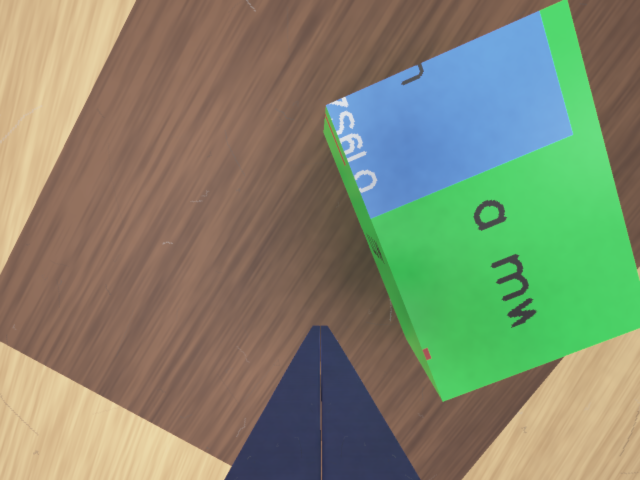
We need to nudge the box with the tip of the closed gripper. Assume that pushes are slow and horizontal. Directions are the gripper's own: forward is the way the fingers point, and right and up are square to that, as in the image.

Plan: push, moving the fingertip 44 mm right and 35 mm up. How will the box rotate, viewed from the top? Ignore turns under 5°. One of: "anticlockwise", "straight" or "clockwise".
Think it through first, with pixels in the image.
The push goes from (320, 338) to (457, 236).
In the image, it goes mostly right.
The center of mass is at (464, 215). Projected to the push's height, it's at (484, 218).
The push's line passes through the center of mass.
Pushing right, through the center of mass, slides it with almost no turn.
Answer: straight

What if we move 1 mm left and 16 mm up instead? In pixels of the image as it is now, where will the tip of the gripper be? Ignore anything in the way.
(317, 293)
